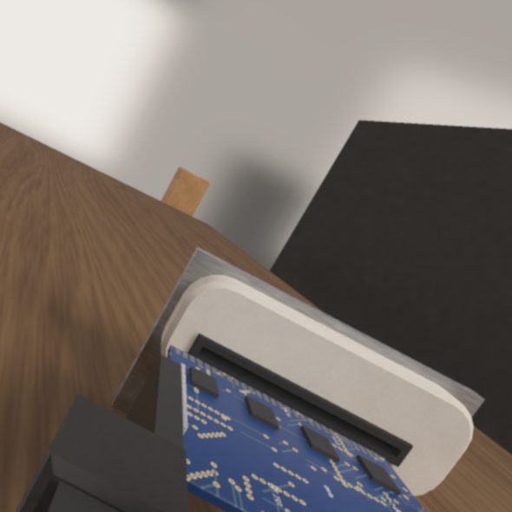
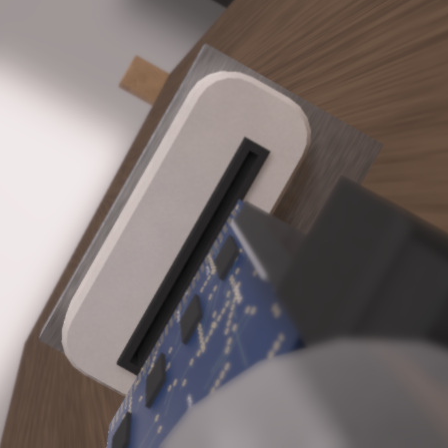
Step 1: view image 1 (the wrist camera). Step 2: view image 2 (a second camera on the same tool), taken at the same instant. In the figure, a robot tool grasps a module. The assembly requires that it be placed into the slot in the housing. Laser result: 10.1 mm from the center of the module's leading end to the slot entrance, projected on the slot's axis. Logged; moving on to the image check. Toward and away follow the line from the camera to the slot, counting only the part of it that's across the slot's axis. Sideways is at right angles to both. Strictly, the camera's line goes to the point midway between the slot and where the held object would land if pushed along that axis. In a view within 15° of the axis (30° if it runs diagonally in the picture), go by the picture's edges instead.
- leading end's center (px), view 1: (275, 403)
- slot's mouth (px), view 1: (299, 402)
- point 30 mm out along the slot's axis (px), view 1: (338, 475)
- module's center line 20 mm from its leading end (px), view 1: (296, 449)
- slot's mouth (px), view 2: (193, 258)
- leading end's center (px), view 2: (177, 313)
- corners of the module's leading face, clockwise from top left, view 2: (237, 202), (243, 206), (117, 424), (111, 420)
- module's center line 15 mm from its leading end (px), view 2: (180, 353)
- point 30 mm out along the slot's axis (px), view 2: (213, 323)
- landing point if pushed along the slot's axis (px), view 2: (173, 293)
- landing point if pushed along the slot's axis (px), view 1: (267, 384)

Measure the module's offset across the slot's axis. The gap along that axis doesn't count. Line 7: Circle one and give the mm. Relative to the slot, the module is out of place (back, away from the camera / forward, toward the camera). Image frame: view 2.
Back, away from the camera, 7.2 mm

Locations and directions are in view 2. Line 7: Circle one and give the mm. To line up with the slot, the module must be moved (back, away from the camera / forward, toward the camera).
Forward, toward the camera, 7.2 mm

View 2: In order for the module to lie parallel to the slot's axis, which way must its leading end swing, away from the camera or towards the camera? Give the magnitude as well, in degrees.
1 degree towards

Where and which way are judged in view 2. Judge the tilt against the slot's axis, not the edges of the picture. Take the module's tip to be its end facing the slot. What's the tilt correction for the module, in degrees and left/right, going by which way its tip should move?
2° left

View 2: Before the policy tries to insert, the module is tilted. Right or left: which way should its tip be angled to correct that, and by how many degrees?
Left, 2 degrees

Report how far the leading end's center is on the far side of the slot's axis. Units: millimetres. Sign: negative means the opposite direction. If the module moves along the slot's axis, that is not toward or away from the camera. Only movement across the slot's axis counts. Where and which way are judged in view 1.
-8.0

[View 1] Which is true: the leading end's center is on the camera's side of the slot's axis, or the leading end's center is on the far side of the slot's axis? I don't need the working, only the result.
camera's side

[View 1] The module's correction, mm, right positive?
5.7 mm
